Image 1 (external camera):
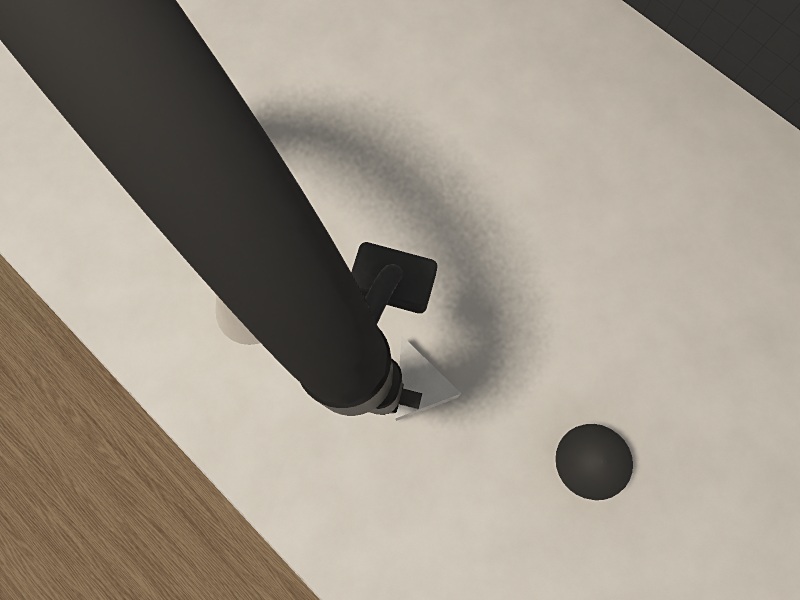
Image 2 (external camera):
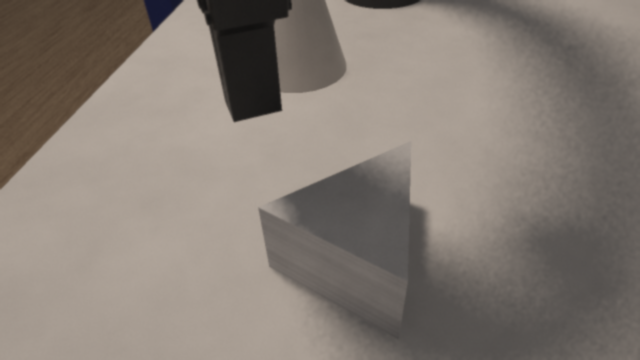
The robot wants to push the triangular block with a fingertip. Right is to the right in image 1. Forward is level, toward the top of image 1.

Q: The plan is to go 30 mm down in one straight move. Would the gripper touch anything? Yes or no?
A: No
